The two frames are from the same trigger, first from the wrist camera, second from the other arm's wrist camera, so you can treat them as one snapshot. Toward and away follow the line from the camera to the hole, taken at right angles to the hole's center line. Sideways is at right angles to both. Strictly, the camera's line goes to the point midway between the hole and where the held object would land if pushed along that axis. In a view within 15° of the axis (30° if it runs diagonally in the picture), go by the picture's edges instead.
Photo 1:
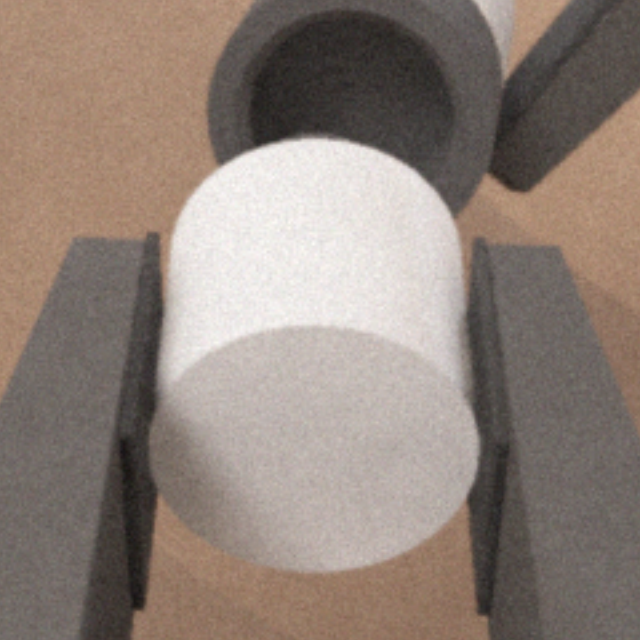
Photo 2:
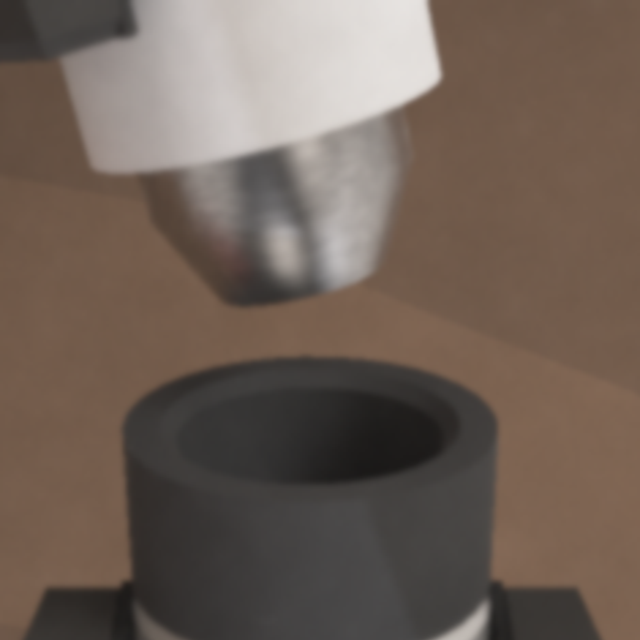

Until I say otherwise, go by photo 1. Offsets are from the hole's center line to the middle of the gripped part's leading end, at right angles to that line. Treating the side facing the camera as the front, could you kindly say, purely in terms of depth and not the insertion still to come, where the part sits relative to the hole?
Behind it

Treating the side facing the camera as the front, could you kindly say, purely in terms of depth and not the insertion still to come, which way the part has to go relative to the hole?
Toward the front

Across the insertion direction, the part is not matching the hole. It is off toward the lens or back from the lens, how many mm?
Back from the lens, 3 mm.

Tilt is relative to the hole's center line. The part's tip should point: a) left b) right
b

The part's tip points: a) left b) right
a

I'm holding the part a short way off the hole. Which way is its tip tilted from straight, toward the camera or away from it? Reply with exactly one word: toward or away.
toward
